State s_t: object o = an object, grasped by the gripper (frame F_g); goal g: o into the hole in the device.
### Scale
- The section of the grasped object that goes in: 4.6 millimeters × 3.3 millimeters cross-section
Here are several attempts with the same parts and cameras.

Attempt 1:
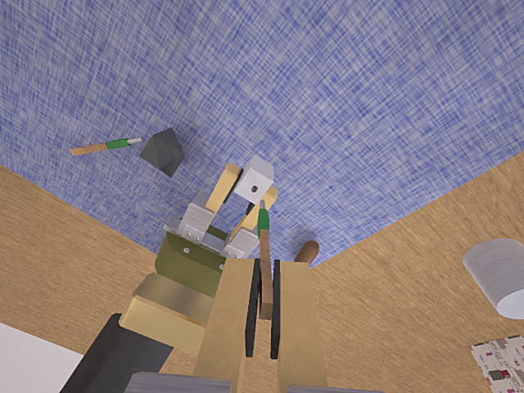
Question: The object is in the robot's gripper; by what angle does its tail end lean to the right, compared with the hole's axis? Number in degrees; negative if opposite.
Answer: 3

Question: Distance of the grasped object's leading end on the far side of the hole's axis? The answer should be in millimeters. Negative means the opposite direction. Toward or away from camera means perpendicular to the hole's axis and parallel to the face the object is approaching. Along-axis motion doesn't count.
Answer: 7

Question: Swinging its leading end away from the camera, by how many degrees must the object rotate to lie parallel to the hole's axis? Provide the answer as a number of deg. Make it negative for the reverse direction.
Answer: -5

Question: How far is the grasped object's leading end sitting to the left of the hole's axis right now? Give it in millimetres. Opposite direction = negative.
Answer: -6

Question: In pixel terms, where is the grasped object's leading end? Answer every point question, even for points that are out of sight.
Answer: x=262, y=202

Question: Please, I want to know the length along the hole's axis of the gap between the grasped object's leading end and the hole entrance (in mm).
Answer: 3 mm

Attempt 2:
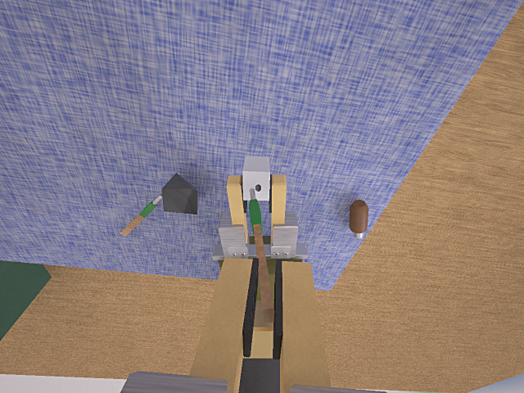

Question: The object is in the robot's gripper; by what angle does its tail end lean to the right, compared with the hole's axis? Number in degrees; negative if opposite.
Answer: 6

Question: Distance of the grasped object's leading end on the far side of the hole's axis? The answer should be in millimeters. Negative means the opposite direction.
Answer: 1

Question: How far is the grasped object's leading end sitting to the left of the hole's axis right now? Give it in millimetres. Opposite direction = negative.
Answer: 4

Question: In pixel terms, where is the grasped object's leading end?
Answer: x=252, y=191

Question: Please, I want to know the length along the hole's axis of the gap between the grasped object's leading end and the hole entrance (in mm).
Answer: 2 mm

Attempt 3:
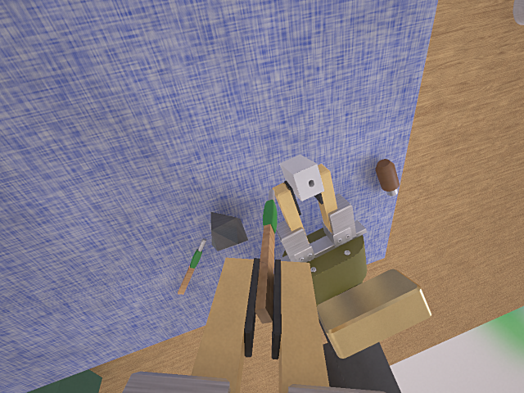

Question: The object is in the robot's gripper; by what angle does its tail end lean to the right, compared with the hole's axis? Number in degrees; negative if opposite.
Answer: -16

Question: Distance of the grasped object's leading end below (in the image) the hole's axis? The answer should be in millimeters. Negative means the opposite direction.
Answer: 3

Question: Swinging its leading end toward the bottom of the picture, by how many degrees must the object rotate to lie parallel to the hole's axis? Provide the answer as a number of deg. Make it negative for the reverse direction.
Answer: 5

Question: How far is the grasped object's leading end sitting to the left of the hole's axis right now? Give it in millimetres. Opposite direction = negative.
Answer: 26

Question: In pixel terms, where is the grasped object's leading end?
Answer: x=271, y=192

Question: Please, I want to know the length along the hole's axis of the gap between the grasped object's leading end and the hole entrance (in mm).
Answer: 1 mm
